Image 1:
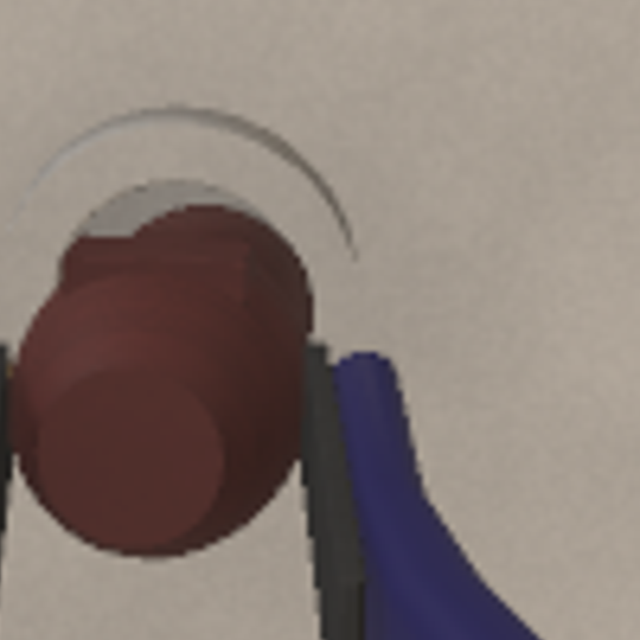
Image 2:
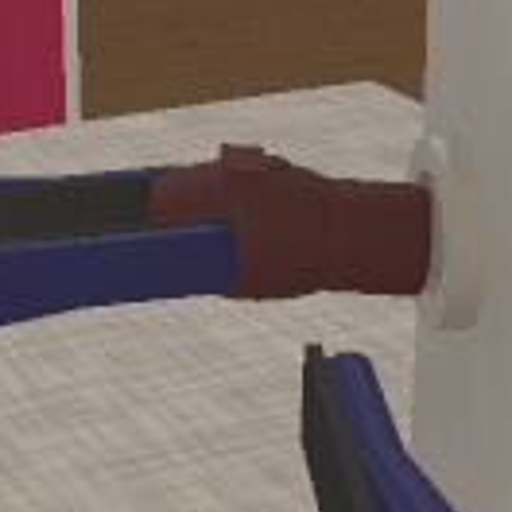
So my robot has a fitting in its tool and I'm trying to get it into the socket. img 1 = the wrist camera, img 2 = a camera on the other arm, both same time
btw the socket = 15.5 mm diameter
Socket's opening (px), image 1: (177, 300)
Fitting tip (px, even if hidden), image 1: (209, 305)
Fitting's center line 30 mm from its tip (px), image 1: (137, 442)
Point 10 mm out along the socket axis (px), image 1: (170, 352)
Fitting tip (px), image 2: (422, 241)
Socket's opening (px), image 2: (426, 234)
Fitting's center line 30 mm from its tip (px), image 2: (172, 224)
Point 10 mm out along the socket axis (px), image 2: (345, 238)
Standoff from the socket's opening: 1.0 mm
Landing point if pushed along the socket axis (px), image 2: (431, 240)
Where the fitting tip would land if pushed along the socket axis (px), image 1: (210, 300)

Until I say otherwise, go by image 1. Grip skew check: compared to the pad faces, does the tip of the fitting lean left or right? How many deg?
Right, 8.5°

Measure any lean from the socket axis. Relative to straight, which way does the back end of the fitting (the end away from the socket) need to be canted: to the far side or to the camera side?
Far side

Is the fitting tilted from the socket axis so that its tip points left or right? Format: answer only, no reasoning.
Right

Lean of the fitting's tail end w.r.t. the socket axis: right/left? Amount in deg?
Left, 6.3°
